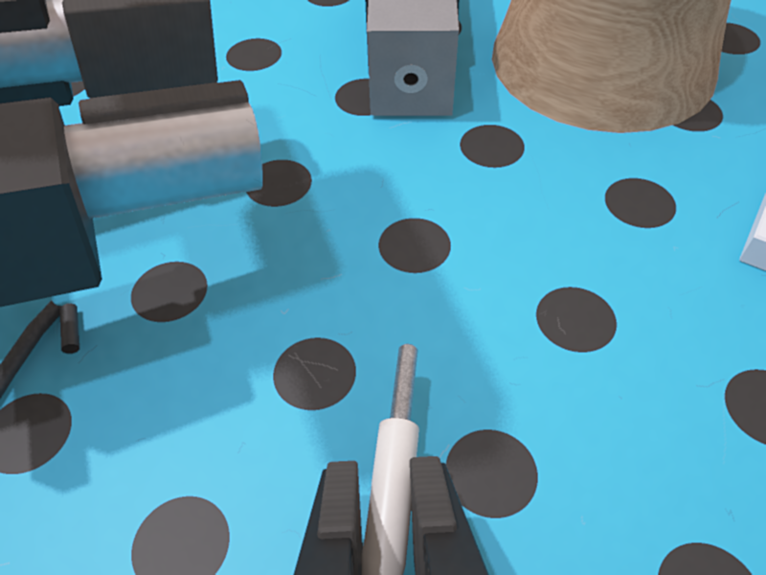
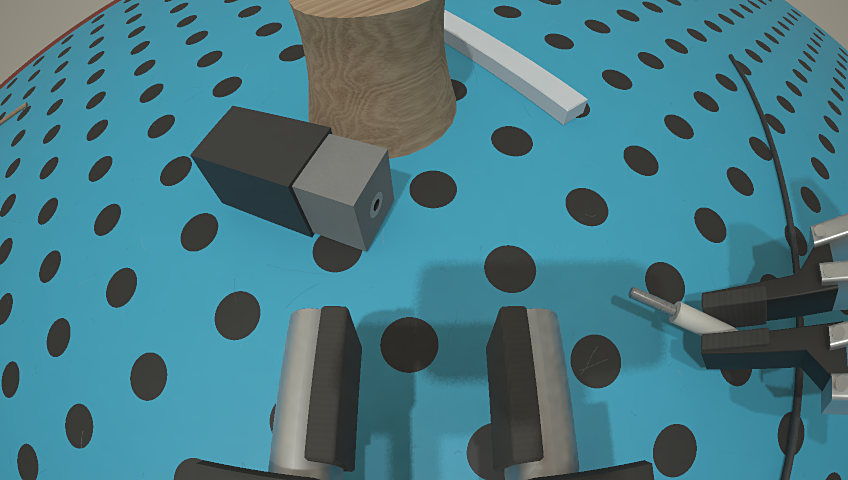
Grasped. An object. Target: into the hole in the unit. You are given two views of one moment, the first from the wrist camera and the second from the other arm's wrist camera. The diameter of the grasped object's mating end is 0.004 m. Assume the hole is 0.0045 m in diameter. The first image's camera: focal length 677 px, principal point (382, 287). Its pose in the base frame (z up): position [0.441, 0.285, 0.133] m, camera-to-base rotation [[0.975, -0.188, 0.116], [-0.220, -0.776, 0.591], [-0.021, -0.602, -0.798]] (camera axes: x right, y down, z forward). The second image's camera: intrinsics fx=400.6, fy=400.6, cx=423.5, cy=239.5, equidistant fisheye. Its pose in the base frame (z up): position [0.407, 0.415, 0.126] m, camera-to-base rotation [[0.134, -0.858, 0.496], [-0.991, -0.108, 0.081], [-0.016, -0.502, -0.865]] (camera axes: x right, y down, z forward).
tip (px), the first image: (408, 347)
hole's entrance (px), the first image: (410, 79)
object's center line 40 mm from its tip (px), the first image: (385, 545)
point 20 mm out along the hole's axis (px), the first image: (411, 124)
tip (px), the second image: (630, 291)
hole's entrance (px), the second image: (376, 204)
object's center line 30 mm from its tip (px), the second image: (702, 324)
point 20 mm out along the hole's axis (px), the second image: (431, 222)
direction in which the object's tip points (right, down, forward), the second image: [-0.89, -0.39, 0.25]
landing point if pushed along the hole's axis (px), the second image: (375, 206)
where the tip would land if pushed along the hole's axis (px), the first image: (408, 79)
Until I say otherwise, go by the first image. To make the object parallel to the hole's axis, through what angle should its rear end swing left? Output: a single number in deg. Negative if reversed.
-6
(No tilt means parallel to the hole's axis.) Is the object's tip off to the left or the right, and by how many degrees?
The right, 6°
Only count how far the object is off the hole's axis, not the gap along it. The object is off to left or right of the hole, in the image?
Left
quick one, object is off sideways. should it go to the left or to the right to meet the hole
to the right
